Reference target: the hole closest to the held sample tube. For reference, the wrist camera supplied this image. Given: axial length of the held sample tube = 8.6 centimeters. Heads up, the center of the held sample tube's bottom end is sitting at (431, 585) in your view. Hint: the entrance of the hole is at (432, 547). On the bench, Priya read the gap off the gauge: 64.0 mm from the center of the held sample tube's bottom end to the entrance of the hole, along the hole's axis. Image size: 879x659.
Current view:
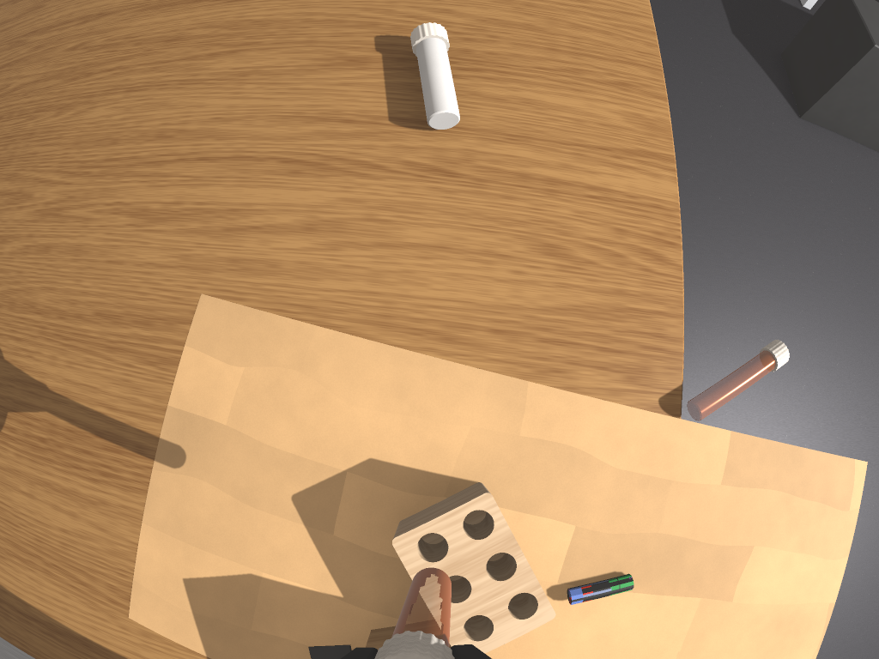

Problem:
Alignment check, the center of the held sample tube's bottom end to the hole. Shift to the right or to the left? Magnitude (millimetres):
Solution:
0.0 mm
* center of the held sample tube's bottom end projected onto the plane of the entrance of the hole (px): (432, 544)
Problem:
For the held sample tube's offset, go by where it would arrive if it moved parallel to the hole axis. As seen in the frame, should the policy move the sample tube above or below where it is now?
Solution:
Below
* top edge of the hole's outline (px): (432, 532)
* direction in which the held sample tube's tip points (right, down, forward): [0.03, 0.25, 0.97]
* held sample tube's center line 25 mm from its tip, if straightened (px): (431, 609)
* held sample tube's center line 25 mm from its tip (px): (427, 605)
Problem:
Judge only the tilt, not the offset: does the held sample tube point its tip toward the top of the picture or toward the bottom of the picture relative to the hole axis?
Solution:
down
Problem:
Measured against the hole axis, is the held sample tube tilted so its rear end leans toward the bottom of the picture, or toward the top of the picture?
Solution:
up
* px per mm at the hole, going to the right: 2.0
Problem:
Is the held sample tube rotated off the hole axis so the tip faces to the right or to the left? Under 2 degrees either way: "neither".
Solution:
right
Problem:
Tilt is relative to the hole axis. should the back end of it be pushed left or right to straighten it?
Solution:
right
